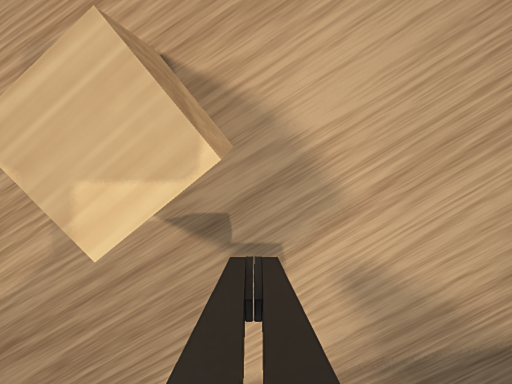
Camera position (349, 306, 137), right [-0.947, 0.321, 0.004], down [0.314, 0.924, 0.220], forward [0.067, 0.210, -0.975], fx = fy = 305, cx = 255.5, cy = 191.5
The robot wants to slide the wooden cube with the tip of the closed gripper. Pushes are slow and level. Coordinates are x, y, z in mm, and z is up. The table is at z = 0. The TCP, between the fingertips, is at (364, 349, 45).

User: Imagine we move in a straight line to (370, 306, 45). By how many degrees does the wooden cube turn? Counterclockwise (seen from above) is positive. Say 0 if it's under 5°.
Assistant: 19

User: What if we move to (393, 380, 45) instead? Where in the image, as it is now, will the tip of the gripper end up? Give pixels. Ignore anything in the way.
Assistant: (205, 366)

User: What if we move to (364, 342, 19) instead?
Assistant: (247, 220)
